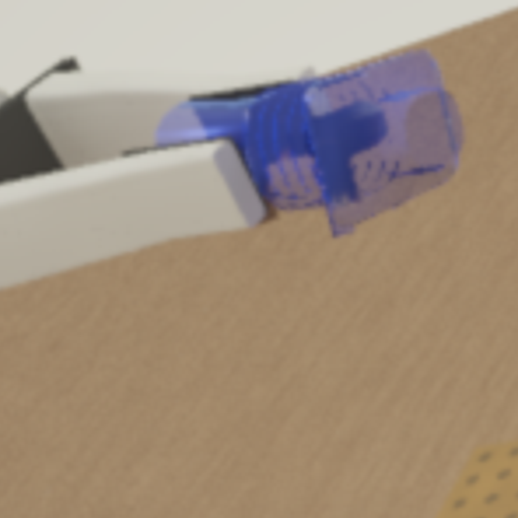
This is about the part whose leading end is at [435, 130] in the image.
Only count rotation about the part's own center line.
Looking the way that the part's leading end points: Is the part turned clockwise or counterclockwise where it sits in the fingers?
Counterclockwise
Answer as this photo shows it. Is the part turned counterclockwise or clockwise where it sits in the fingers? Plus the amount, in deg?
15.3° clockwise
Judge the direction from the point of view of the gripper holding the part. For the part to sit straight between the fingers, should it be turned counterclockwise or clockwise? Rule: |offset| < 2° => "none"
Clockwise
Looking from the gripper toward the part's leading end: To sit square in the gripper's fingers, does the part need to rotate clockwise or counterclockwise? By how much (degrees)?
15.3° clockwise
